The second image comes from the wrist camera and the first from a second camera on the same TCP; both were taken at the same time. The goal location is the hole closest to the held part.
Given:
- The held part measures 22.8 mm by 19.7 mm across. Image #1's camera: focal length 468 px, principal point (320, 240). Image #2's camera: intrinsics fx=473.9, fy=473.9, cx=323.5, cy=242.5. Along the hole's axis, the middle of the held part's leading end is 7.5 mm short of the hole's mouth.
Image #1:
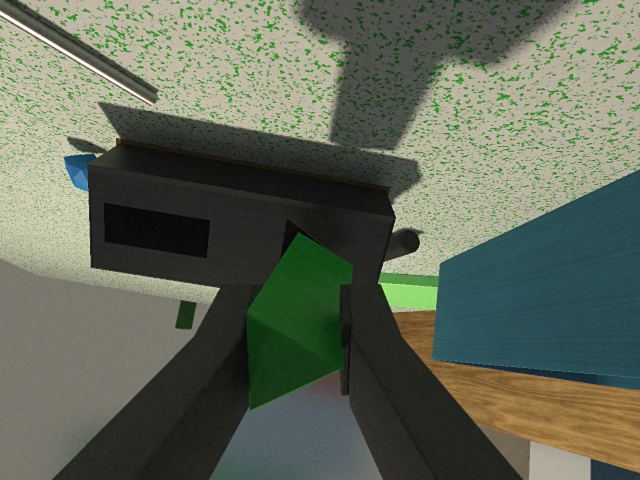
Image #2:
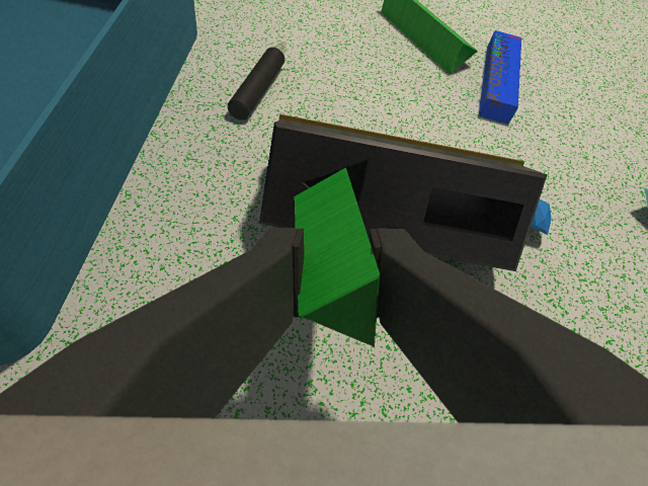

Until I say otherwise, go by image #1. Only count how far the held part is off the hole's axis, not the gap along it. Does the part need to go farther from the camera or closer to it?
Farther from the camera, by 1 mm.
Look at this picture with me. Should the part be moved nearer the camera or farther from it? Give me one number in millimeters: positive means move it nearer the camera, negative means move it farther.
-1 mm
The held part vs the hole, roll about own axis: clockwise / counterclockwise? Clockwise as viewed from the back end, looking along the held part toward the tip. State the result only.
counterclockwise
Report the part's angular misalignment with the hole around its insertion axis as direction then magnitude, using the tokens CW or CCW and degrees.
CCW 10.6
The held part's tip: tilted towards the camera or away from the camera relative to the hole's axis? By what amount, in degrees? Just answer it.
11.9° away
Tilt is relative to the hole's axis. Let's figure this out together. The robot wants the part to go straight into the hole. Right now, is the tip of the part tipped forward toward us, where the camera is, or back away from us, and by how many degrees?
Back away from us, 11.9 degrees.
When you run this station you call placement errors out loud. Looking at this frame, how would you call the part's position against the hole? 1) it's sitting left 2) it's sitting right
2
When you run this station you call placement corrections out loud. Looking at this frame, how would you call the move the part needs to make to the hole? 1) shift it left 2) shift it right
1
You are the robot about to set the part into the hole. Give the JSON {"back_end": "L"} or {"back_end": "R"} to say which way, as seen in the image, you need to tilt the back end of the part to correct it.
{"back_end": "R"}
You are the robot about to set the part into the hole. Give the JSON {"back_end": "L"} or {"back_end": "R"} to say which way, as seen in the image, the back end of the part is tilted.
{"back_end": "L"}
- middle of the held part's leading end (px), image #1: (316, 263)
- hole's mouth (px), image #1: (302, 255)
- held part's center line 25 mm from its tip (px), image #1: (308, 285)
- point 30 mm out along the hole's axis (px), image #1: (299, 299)
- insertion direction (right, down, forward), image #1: [0.00, -0.43, 0.90]
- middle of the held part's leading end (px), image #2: (328, 195)
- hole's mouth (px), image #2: (341, 189)
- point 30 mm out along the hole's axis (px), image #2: (342, 205)
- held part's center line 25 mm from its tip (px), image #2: (333, 224)
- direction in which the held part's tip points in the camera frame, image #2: [-0.07, -0.48, 0.87]
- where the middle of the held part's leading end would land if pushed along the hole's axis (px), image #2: (328, 191)
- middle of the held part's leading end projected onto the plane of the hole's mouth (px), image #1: (316, 253)
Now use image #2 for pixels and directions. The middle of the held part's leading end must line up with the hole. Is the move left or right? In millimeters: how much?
5 mm right
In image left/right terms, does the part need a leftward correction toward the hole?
No
